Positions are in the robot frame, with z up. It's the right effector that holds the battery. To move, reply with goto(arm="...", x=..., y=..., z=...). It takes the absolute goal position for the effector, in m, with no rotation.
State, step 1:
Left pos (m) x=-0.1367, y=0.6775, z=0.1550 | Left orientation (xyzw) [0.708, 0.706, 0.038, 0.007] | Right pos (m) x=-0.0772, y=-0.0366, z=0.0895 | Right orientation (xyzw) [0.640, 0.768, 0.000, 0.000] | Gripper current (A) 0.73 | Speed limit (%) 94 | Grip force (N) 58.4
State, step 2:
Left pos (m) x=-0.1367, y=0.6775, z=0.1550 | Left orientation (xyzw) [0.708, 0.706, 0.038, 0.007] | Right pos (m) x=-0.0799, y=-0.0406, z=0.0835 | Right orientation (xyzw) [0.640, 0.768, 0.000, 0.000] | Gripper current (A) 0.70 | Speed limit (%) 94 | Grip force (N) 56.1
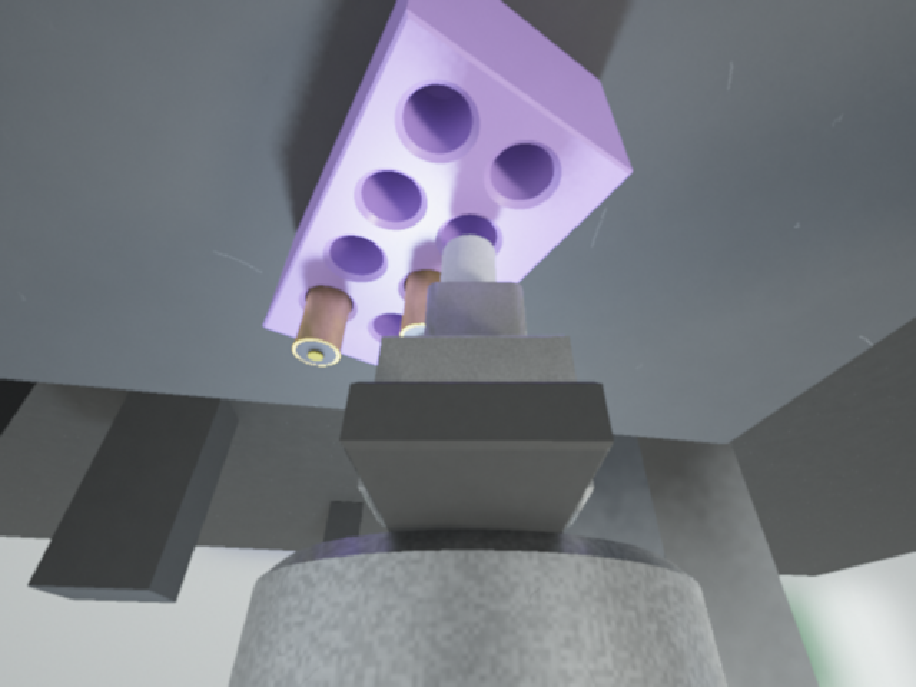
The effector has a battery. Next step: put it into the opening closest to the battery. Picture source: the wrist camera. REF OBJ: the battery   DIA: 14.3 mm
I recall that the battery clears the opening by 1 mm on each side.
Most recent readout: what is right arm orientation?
[0.640, 0.768, 0.000, 0.000]

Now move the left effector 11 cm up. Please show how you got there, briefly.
Now at x=-0.1367, y=0.6775, z=0.1550
Move by x=0.0000, y=0.0000, z=0.1100
x: -0.1367 + 0.0000 = -0.1367
y: 0.6775 + 0.0000 = 0.6775
z: 0.1550 + 0.1100 = 0.2650
So: goto(arm="left", x=-0.1367, y=0.6775, z=0.2650)

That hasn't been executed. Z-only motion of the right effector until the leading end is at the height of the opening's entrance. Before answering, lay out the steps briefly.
Now at x=-0.0799, y=-0.0406, z=0.0835
Move by x=0.0000, y=0.0000, z=-0.0096
x: -0.0799 + 0.0000 = -0.0799
y: -0.0406 + 0.0000 = -0.0406
z: 0.0835 - 0.0096 = 0.0739
So: goto(arm="right", x=-0.0799, y=-0.0406, z=0.0739)

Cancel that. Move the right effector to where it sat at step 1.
goto(arm="right", x=-0.0772, y=-0.0366, z=0.0895)
